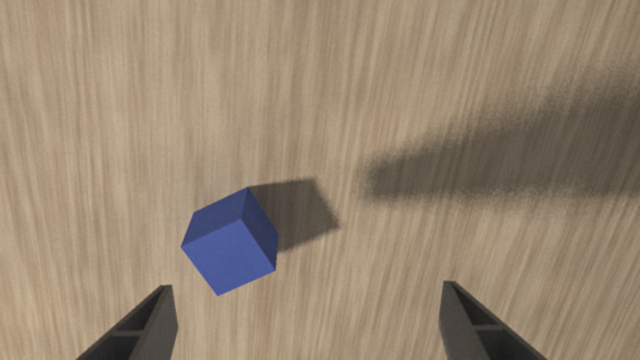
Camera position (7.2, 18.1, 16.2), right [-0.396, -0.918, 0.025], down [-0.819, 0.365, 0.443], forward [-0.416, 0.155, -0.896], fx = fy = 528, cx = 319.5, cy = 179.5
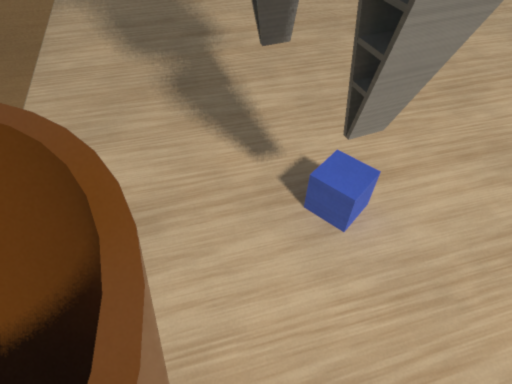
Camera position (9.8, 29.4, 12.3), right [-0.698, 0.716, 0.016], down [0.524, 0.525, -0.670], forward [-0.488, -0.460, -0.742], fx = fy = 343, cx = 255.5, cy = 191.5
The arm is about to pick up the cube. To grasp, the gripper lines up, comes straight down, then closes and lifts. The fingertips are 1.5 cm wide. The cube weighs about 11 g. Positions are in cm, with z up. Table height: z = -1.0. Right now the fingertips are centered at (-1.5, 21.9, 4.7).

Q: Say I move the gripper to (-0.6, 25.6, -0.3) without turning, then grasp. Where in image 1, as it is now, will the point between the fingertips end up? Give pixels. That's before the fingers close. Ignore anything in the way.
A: (204, 229)

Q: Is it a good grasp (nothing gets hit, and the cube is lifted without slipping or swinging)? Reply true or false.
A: true
